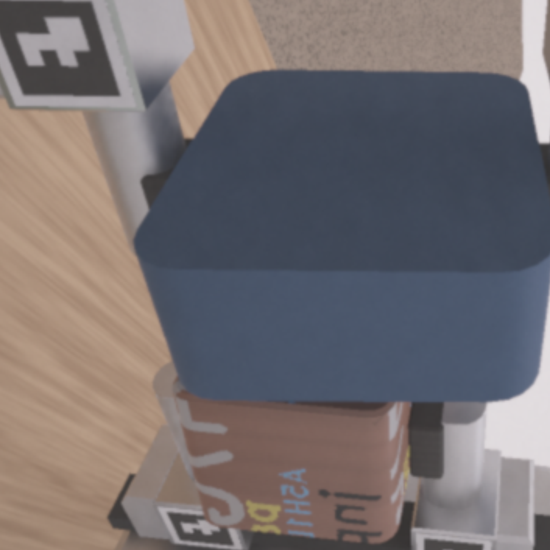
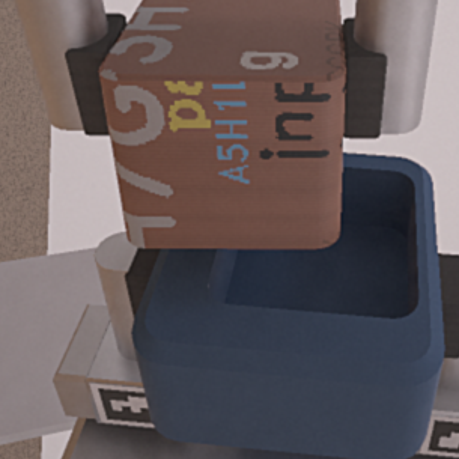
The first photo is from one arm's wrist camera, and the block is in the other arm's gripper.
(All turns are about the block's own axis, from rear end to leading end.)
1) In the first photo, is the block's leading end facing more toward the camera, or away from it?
toward

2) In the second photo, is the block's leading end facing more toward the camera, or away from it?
away
